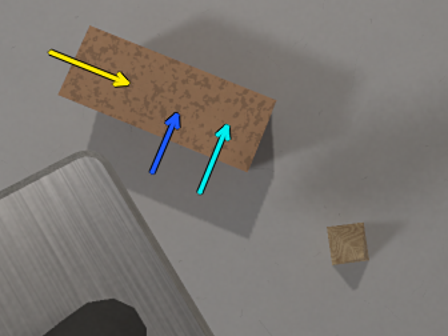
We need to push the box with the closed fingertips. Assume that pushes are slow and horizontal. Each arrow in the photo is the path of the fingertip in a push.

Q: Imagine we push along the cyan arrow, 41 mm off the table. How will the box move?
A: It slides, and turns counterclockwise by about 35° (seen from above).
